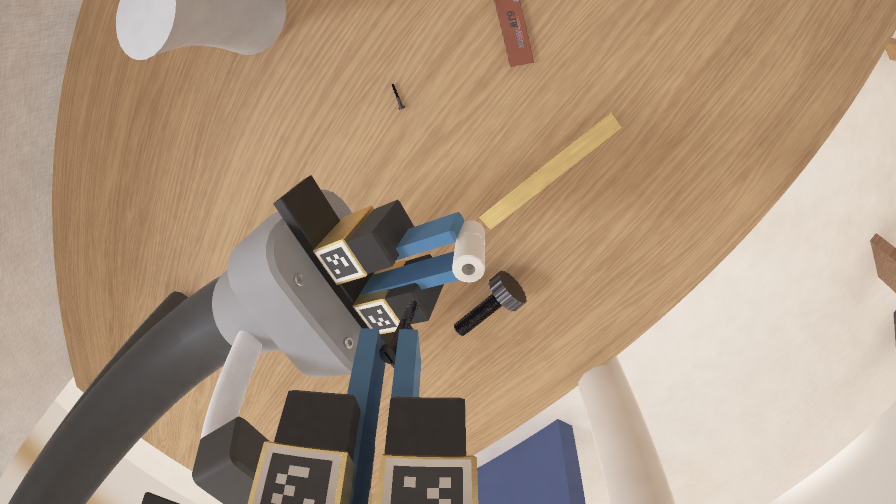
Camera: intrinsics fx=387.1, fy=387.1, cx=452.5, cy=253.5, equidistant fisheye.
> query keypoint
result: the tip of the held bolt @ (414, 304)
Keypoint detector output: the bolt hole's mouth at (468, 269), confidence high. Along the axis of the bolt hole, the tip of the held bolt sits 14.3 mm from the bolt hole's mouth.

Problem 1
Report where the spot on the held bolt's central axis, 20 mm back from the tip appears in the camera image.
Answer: (391, 351)
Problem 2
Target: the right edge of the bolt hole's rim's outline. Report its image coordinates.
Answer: (475, 270)
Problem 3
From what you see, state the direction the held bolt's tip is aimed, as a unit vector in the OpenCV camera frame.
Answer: [0.22, -0.51, 0.83]
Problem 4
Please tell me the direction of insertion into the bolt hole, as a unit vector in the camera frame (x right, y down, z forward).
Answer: [0.07, -0.50, 0.86]
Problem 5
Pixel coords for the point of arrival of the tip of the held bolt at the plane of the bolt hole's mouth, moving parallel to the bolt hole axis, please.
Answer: (421, 277)
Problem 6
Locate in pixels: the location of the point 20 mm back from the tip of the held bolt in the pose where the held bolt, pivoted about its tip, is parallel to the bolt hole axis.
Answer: (402, 351)
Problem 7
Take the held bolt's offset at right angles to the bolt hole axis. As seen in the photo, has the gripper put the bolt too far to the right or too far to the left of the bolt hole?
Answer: It has put it too far to the left.
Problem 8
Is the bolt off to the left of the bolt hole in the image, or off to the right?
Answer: It's off to the left.
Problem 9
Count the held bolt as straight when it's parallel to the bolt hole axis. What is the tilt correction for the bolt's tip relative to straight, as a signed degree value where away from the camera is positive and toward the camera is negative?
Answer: +2.6°
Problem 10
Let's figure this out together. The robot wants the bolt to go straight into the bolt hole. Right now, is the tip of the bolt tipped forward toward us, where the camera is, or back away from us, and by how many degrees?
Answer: Forward toward us, 2.6 degrees.
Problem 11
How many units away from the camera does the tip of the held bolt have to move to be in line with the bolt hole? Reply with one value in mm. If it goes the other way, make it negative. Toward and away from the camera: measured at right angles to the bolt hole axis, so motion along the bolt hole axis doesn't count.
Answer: -5.8
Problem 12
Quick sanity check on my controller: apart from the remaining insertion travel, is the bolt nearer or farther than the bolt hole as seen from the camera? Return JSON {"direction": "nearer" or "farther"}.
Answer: {"direction": "farther"}
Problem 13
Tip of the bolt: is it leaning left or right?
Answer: Right.
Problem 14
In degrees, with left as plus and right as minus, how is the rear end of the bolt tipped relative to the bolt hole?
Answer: +8.2°
